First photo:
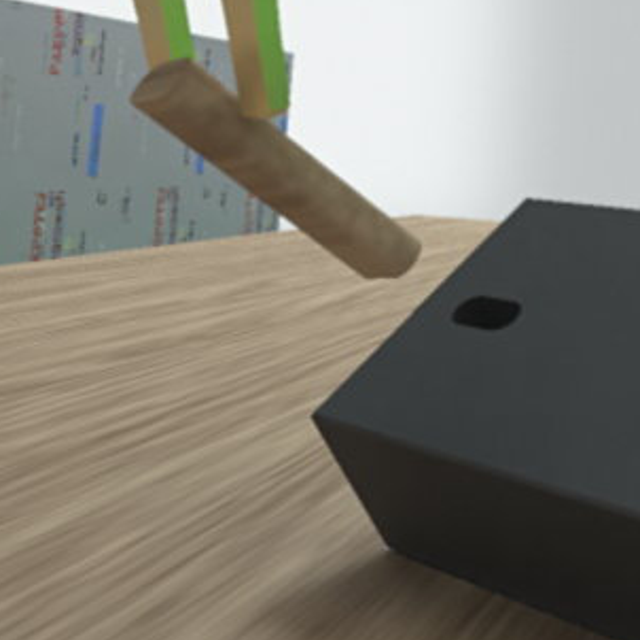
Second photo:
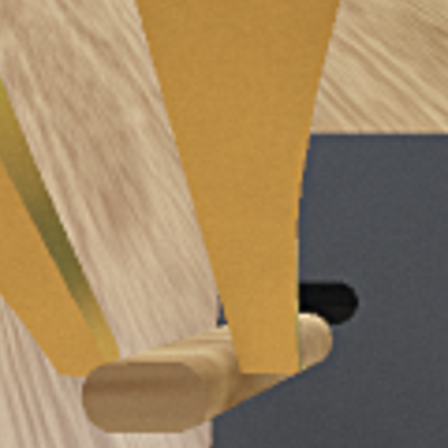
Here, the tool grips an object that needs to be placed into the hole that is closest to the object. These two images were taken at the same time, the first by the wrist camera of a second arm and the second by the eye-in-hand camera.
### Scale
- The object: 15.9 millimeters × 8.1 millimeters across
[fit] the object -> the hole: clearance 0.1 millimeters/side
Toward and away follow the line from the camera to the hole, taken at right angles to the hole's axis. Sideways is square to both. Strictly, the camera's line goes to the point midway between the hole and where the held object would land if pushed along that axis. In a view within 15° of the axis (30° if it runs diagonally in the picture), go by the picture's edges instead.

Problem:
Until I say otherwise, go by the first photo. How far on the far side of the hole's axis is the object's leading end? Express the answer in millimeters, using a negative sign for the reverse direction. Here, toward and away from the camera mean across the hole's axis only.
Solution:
-5.4
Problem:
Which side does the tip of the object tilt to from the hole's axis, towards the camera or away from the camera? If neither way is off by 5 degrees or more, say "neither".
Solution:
neither
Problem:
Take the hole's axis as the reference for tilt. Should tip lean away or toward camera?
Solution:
toward
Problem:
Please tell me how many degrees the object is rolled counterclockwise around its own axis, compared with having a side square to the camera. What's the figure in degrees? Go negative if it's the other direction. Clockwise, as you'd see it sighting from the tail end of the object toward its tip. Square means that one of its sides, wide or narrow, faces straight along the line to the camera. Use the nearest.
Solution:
21
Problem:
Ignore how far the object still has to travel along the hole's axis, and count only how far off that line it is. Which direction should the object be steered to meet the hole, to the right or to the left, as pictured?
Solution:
It should be steered to the right.
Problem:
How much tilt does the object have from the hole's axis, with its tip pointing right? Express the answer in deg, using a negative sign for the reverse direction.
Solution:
21
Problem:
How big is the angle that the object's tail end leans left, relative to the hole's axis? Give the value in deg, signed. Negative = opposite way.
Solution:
21
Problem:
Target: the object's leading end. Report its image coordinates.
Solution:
[391, 259]
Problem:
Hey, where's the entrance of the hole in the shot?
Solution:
[486, 312]
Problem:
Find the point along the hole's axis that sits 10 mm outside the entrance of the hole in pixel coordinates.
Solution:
[466, 272]
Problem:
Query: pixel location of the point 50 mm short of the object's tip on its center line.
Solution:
[168, 87]
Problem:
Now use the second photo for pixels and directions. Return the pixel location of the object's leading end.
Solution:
[284, 339]
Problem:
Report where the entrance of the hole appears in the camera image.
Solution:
[314, 302]
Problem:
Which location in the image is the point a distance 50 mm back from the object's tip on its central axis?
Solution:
[149, 395]
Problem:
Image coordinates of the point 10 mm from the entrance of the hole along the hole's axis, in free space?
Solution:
[307, 288]
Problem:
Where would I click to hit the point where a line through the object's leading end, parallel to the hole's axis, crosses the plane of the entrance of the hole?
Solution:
[304, 366]
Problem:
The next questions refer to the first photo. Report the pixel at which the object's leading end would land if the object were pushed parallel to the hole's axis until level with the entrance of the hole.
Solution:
[440, 355]
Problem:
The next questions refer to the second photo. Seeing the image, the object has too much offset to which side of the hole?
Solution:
The left
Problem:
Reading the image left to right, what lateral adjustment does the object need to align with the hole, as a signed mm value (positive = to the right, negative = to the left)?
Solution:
+7.8 mm
